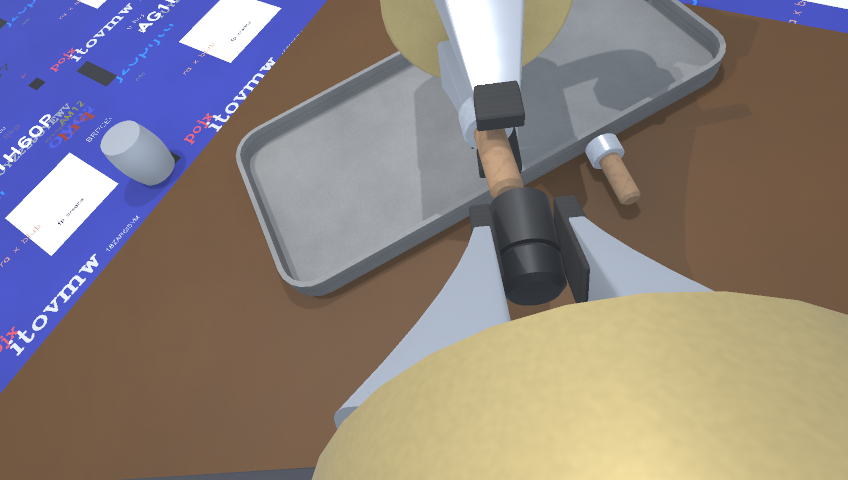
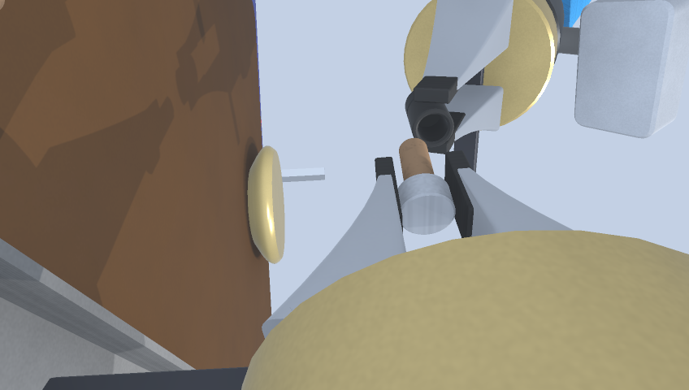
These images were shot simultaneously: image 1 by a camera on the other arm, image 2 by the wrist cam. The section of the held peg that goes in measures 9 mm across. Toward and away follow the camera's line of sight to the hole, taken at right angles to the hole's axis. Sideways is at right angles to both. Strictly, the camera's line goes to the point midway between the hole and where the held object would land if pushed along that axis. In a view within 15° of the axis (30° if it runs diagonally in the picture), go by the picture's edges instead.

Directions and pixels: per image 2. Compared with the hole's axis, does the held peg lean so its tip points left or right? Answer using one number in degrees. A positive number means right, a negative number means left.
2

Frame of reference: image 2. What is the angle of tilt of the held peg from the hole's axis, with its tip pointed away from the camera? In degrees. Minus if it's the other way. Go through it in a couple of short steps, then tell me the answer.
If it were straight, the held peg would be seen about 28° from end-on
It's seen about 34° from end-on
Its back end leans 34 - 28 = 6° farther from the camera, so its tip points closer to the camera
Final answer: -6
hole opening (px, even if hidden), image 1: (519, 204)
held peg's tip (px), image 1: (508, 193)
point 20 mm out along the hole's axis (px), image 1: (508, 144)
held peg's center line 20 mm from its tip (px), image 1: (491, 140)
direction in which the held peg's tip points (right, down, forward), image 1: [0.15, 0.82, -0.55]
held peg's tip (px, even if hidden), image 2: (412, 147)
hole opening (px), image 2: (433, 129)
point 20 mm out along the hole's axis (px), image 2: (444, 156)
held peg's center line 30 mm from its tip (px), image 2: (425, 209)
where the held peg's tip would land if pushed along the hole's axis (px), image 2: (408, 134)
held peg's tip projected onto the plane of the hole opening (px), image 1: (513, 224)
